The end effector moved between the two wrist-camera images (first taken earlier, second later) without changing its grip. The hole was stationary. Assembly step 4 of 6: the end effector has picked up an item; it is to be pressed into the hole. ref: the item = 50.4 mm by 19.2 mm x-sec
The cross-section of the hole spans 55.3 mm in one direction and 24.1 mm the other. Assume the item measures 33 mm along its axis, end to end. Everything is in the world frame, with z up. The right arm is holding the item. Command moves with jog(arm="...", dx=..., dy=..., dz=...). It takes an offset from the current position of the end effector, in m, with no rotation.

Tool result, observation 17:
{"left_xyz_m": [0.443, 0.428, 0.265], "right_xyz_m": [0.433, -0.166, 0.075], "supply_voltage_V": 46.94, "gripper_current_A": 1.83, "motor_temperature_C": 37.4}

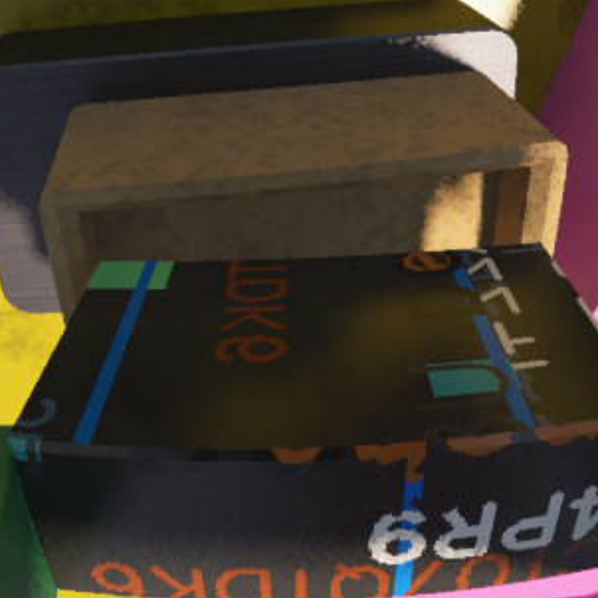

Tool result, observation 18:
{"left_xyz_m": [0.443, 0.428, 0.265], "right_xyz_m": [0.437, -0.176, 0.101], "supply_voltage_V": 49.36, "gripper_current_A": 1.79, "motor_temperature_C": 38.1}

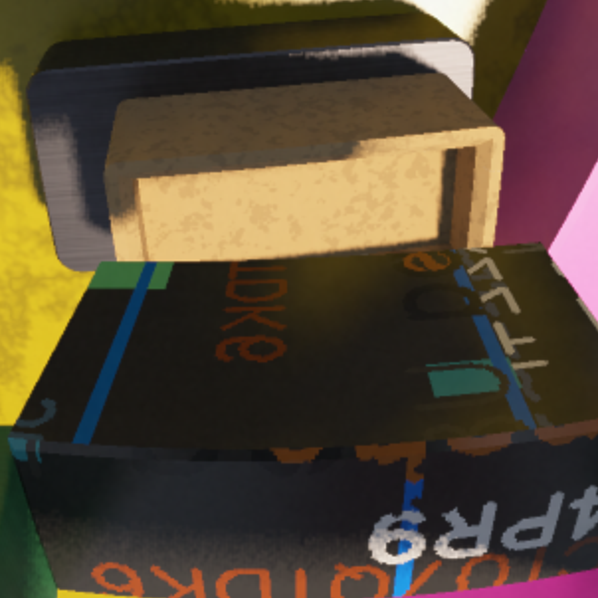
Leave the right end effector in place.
jog(arm="right", dx=0.000, dy=0.000, dz=0.000)

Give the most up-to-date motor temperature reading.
38.1 C
